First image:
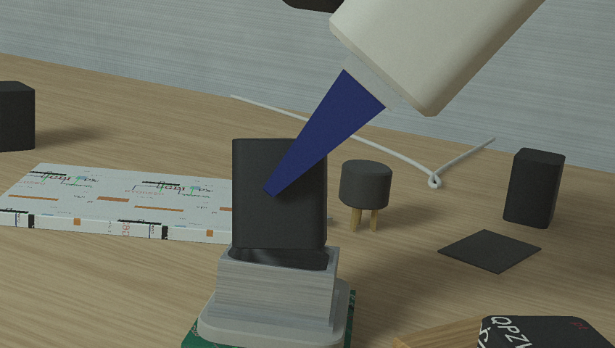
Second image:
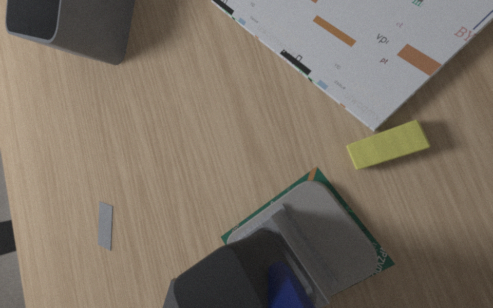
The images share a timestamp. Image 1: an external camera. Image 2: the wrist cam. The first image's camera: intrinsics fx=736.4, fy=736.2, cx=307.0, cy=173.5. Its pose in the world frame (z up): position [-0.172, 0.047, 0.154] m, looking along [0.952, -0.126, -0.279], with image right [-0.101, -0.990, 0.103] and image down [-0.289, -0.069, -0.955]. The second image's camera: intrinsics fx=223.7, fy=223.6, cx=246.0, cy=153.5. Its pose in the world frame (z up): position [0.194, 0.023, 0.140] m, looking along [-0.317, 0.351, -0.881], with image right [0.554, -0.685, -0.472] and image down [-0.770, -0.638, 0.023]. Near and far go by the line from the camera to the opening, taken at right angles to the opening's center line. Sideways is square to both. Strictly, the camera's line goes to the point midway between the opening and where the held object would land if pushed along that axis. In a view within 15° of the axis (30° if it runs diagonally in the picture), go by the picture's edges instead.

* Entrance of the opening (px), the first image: (282, 252)
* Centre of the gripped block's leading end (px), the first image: (280, 243)
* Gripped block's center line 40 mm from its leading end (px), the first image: (281, 148)
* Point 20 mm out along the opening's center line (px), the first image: (287, 206)
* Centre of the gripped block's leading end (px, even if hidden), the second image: (264, 277)
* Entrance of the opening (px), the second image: (268, 275)
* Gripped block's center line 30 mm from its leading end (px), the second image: (240, 300)
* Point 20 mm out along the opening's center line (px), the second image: (253, 297)
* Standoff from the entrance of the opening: 3.8 mm
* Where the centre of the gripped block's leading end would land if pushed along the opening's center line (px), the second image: (267, 273)
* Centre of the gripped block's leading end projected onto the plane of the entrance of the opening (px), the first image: (279, 252)
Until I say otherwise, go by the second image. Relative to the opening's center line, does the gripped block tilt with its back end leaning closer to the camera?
Yes
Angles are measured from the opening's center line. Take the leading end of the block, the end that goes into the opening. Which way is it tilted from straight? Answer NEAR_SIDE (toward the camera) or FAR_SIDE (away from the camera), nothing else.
FAR_SIDE
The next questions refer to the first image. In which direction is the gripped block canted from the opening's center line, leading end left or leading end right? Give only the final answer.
Right
